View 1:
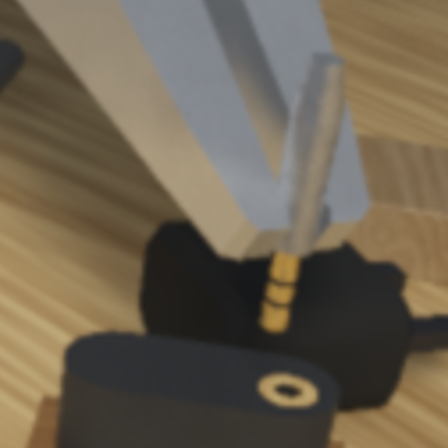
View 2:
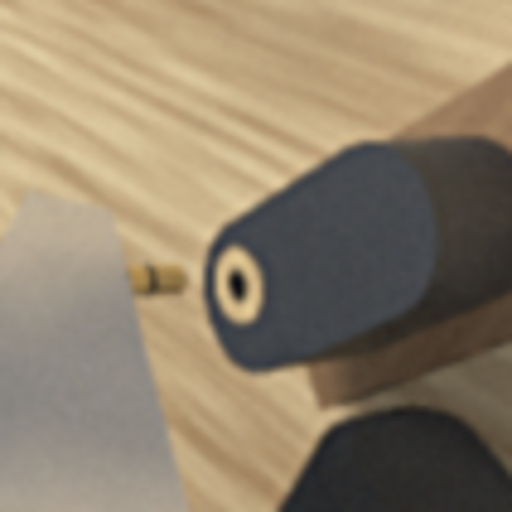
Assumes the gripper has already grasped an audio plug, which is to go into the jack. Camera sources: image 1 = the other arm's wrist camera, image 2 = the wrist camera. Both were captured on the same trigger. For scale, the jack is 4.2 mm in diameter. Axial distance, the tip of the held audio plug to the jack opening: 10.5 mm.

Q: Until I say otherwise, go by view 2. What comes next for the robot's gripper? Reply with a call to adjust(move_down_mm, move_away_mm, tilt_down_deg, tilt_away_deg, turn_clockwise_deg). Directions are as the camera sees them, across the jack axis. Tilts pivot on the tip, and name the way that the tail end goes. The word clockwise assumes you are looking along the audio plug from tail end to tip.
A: adjust(1.6, 3.7, 4, -2, 0)
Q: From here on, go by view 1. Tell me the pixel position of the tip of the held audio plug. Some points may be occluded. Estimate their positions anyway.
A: x=272, y=326
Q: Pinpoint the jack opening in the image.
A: x=287, y=390
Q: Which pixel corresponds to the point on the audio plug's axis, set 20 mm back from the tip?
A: x=298, y=205
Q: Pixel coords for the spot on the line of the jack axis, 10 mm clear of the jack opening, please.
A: x=299, y=331
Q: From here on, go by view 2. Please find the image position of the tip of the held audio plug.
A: x=182, y=279
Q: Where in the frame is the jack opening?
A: x=238, y=285
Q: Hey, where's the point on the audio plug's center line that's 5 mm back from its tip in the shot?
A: x=143, y=280
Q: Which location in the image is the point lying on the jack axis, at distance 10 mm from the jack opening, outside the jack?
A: x=169, y=295
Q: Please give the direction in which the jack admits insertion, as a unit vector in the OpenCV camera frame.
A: [0.83, 0.01, 0.56]
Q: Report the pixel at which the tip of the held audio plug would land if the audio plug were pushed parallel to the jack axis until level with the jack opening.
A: x=255, y=269
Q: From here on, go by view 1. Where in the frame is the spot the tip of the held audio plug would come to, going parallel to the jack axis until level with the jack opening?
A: x=261, y=388
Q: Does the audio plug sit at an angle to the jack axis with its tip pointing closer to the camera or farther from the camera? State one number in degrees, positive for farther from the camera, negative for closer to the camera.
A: +5
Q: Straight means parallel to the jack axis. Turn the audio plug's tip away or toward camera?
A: toward
